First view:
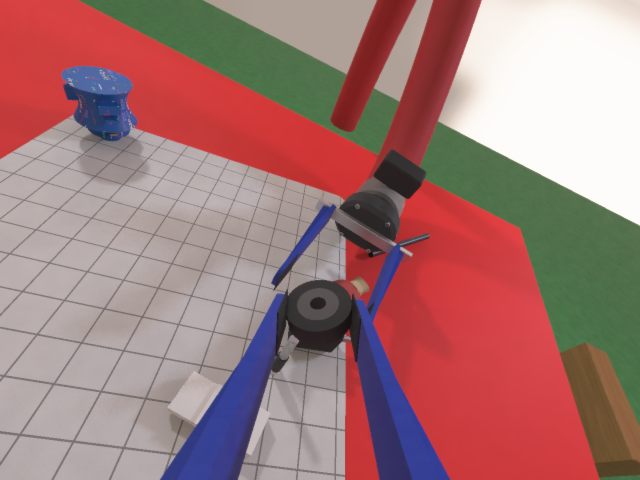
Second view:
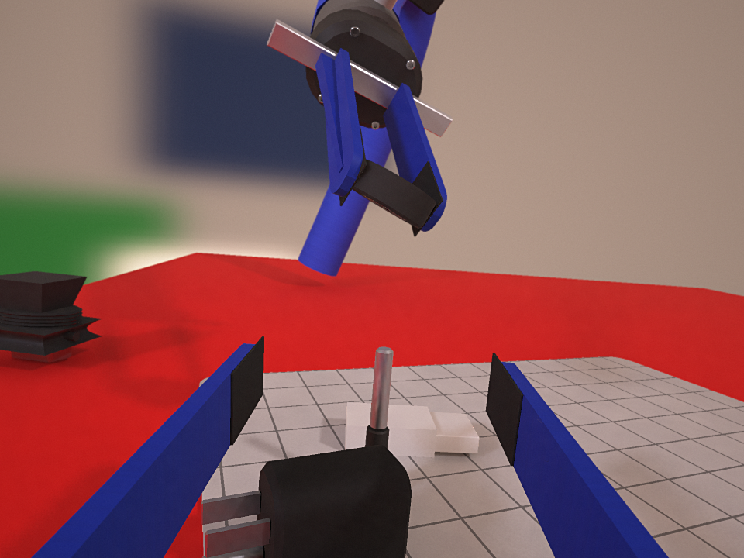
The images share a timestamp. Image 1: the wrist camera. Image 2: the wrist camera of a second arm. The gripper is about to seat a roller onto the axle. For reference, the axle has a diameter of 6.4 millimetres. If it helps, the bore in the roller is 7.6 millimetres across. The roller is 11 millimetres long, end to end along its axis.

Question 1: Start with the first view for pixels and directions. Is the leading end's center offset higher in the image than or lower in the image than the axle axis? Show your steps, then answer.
Leading end at (319, 318), axle at (294, 338)
Gap along the axis ≈ 50.1 mm
Pushed straight on, it lands at (292, 355)
Its miss has a component of 17.1 px down in the image
Scale that way ≈ 1.55 px/mm
Offset = 17.1 / 1.55 = 11.0 mm
Answer: lower
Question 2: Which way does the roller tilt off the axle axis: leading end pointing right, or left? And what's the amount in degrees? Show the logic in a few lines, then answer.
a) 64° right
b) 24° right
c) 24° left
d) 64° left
Leading end at (319, 318)
10 mm back along its center line: (318, 304)
If it were straight, that would be at (326, 308)
The difference has a component of 8.2 px left
At about 2.06 px/mm, that's 8.2 / 2.06 = 4.0 mm
Its top leans asin(4.0 / 10) = 24° that way, so its leading end points right
Answer: b
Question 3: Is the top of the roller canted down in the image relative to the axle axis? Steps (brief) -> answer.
Leading end at (319, 318)
10 mm back along its center line: (318, 304)
If it were straight, that would be at (326, 308)
The difference has a component of 3.4 px up in the image
At about 1.89 px/mm, that's 3.4 / 1.89 = 1.8 mm
Its top leans asin(1.8 / 10) = 10° that way, so its leading end points down in the image
Answer: no
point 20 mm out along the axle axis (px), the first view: (303, 325)
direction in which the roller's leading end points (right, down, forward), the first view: [0.09, 0.78, 0.61]
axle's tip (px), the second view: (384, 348)
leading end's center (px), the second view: (384, 207)
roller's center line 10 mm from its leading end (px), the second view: (398, 184)
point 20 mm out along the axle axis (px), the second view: (389, 294)
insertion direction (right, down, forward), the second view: [-0.08, 0.99, 0.13]
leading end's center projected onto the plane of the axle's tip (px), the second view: (373, 340)
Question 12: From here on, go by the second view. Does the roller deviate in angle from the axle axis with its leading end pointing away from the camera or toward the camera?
toward
